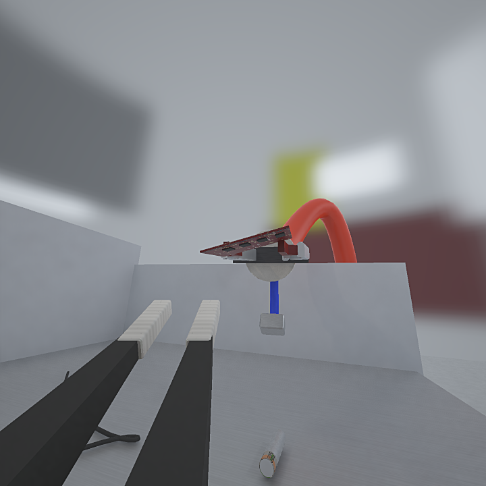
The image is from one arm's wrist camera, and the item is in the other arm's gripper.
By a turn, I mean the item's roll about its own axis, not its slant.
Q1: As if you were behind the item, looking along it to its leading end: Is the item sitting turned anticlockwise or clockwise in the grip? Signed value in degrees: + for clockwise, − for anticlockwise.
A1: 14
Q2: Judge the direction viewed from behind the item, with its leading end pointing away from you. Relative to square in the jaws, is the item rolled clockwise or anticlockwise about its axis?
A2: Clockwise
